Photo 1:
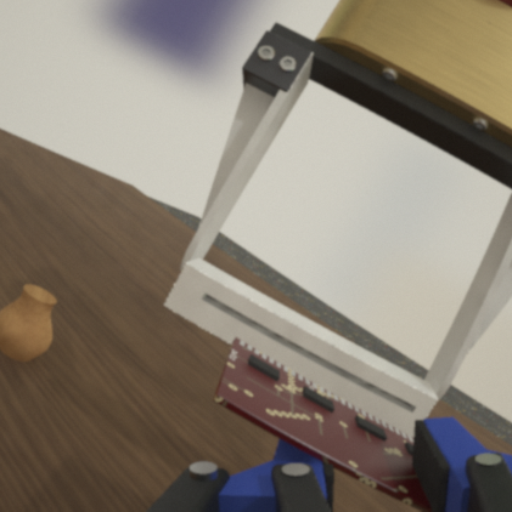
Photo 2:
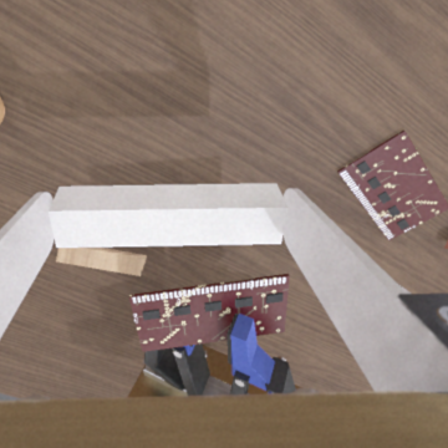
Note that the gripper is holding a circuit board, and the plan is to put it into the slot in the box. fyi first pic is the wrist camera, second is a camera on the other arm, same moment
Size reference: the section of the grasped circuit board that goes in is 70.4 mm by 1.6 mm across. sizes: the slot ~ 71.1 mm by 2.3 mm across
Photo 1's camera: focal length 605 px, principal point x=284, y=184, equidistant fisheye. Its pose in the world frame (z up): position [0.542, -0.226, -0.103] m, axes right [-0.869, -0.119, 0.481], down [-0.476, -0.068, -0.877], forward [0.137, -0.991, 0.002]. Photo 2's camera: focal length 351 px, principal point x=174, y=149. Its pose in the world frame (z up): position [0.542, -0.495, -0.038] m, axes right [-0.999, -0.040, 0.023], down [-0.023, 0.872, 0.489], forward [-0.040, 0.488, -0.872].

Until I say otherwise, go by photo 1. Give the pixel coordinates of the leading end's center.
x=358, y=411
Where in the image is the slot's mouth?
x=309, y=355
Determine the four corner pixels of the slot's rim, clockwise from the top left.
x=206, y=293, x=414, y=405, x=410, y=412, x=203, y=300
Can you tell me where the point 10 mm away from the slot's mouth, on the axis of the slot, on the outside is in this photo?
x=307, y=363
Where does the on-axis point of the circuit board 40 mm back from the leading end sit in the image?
x=383, y=488
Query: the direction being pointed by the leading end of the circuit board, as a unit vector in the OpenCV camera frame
[0.00, 0.00, 1.00]
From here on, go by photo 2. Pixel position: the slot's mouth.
x=175, y=234
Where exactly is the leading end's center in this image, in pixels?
x=209, y=285
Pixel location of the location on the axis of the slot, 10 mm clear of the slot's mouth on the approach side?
x=175, y=253
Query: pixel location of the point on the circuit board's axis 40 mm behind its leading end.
x=213, y=340
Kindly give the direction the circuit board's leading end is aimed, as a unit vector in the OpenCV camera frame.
[-0.10, -0.87, -0.49]
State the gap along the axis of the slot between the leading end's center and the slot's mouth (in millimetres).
29 mm
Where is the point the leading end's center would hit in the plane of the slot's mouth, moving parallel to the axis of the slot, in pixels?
x=213, y=234
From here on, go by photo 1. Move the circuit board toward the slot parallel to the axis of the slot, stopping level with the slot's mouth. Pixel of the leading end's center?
x=354, y=378
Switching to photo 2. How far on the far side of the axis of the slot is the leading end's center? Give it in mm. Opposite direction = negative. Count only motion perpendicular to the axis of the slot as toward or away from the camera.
+1
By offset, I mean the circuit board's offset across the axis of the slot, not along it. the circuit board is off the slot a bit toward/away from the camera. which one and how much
away, 1 mm
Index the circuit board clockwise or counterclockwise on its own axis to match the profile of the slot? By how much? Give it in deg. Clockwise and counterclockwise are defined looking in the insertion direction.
Counterclockwise, 3°
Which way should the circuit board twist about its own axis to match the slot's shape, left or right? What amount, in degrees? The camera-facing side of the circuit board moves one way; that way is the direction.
Left, 3°
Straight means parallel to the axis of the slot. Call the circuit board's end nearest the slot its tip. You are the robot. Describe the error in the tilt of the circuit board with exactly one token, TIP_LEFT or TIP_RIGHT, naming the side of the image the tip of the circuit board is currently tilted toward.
TIP_LEFT
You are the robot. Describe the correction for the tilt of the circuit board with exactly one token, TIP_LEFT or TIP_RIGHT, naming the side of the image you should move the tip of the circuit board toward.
TIP_RIGHT
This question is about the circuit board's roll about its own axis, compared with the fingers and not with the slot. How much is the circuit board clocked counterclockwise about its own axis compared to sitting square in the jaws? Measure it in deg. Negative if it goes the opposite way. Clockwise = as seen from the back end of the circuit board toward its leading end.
-32
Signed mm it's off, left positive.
-15 mm
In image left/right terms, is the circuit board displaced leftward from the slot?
No
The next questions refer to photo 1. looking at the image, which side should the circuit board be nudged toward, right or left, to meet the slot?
left
